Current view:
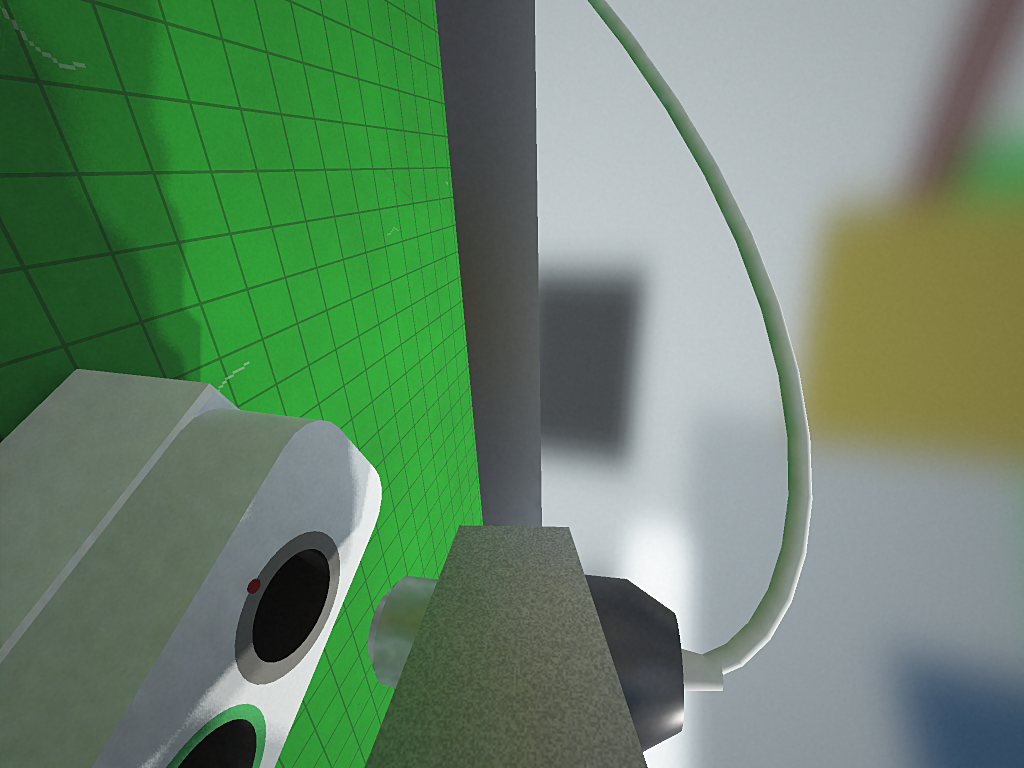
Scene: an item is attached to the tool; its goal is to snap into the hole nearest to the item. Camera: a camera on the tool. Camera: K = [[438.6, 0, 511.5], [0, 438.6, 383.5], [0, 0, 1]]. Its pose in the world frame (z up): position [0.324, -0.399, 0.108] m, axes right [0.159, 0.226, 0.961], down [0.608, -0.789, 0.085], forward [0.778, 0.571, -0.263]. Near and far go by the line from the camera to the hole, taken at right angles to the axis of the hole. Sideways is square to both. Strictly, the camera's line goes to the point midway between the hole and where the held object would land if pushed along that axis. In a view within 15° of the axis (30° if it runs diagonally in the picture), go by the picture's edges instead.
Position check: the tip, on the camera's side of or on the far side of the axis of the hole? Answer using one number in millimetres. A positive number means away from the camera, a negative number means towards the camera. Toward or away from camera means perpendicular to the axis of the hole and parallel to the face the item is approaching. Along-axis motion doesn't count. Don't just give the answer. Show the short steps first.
Tip at [386, 626], hole at [295, 603]
Gap along the axis ≈ 13.5 mm
Pushed straight in, it lands at [320, 608]
Its miss has a component of 25.4 px away from the camera
Scale that way ≈ 3.28 px/mm
Offset = 25.4 / 3.28 = 7.7 mm
Final answer: 7.7
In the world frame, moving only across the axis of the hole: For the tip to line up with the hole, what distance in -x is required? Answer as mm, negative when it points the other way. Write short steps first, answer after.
Move down in the image ≈ 0.1 mm, along [0.07, -1.00, 0.00]
Move away from the camera ≈ -7.7 mm, along [1.00, 0.07, 0.00]
x: 0.1 × 0.07 + -7.7 × 1.0 = -7.7 mm
Final answer: 7.7
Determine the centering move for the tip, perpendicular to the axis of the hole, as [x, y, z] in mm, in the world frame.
[-7.7, -0.6, 0.0]
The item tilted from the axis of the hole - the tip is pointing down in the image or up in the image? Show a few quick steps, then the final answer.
Tip at [386, 626]
30 mm back along its center line: [559, 651]
If it were straight, that would be at [557, 670]
The difference has a component of 19.2 px up in the image
At about 7.47 px/mm, that's 19.2 / 7.47 = 2.6 mm
Its back end leans asin(2.6 / 30) = 5° that way, so its tip points down in the image
Final answer: down
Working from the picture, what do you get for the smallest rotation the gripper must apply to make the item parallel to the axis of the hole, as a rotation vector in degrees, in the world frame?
[5, 1, 0]
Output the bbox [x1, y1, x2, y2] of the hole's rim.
[252, 549, 329, 662]
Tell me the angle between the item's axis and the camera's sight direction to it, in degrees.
65
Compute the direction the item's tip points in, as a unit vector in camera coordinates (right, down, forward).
[-0.97, -0.01, 0.23]
